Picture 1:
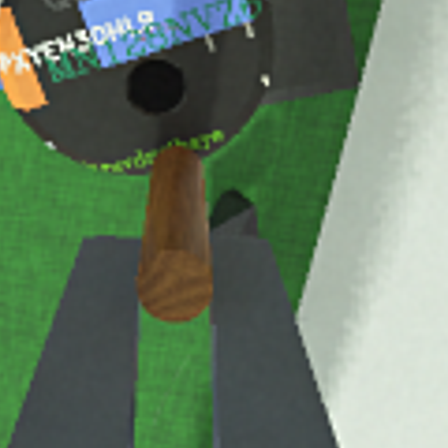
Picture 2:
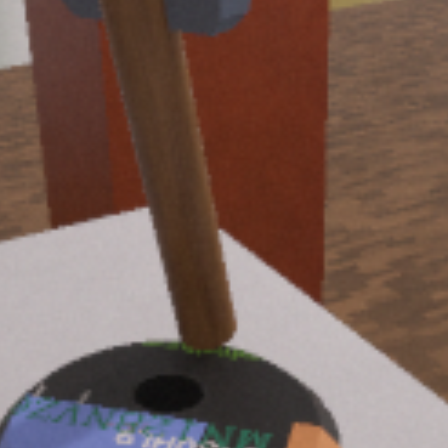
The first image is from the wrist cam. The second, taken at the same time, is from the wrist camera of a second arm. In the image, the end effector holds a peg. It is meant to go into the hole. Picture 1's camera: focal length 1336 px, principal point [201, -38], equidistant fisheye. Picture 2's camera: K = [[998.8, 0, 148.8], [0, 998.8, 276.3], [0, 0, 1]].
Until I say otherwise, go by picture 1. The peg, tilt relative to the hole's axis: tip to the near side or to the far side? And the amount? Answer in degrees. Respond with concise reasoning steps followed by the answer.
Tip at [177, 171]
50 mm back along its center line: [175, 267]
If it were straight, that would be at [175, 383]
The difference has a component of 108.0 px to the near side
At about 9.02 px/mm, that's 108.0 / 9.02 = 12.0 mm
Its rear end leans asin(12.0 / 50) = 14° that way, so its tip points to the far side
Final answer: 14 deg to the far side
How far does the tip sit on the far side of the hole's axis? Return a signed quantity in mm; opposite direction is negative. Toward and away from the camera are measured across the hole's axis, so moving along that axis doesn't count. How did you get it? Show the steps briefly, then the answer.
Picture 1: tip at [177, 171], hole at [156, 87]
Picture 2: tip at [207, 329], hole at [168, 390]
Let g be the gap along the axis, d the offset away from picture 1's camera, and s the offset to the right in picture 1
s ≈ 3.0 mm
In picture 1 it looks 10.8 mm out along the axis: 0.35 g + 0.94 d - 0.02 s = 10.8
In picture 2 it looks 6.7 mm out along the axis: 0.83 g + 0.43 d + 0.36 s = 6.7
Solving: g = 1.0 mm, d = 11.2 mm
Final answer: 11.2
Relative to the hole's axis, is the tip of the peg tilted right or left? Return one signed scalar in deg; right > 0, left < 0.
0
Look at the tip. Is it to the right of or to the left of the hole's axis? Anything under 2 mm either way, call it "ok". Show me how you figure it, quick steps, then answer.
Tip at [177, 171], hole at [156, 87]
Gap along the axis ≈ 1.0 mm
Pushed straight in, it lands at [177, 168]
Its miss has a component of 23.2 px right
Scale that way ≈ 7.77 px/mm
Offset = 23.2 / 7.77 = 3.0 mm
Final answer: right
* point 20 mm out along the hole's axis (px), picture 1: [153, 149]
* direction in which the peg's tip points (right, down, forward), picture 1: [-0.01, -0.02, 1.00]
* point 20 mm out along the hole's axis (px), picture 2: [160, 220]
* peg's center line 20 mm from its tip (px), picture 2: [177, 188]
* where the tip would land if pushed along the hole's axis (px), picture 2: [208, 336]
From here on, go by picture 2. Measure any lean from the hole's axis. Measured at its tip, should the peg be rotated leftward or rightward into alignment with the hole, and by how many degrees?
Leftward, 8°
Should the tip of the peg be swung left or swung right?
It should be swung left.
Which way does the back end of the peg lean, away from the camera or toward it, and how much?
Toward the camera, 11 degrees.
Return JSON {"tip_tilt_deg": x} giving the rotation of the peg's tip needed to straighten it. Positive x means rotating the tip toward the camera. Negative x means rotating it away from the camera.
{"tip_tilt_deg": 11}
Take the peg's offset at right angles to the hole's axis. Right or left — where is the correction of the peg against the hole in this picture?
Left
